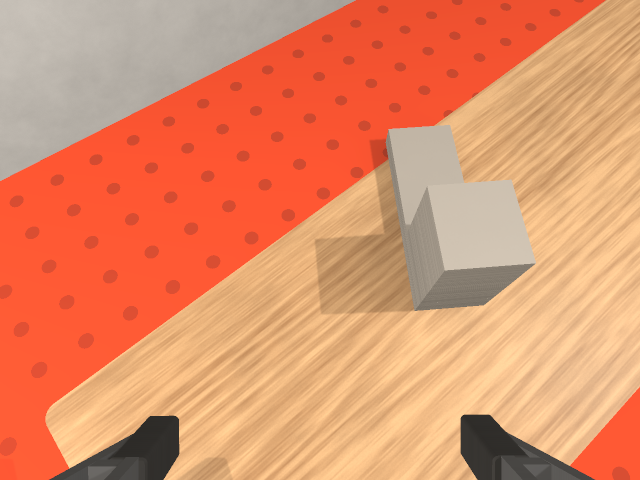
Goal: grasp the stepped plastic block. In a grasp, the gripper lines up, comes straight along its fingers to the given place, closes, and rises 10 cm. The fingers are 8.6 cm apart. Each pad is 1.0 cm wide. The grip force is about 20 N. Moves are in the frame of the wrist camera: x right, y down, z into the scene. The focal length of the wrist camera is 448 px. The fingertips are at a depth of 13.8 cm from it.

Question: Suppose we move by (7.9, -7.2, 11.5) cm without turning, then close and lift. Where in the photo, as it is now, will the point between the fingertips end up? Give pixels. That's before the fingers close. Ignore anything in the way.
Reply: (459, 217)

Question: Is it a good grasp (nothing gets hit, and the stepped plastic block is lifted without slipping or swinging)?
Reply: Yes.

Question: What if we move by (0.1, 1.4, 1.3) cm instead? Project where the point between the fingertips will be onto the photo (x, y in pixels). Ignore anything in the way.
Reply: (322, 461)

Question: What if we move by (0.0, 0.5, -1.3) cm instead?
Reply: (319, 473)
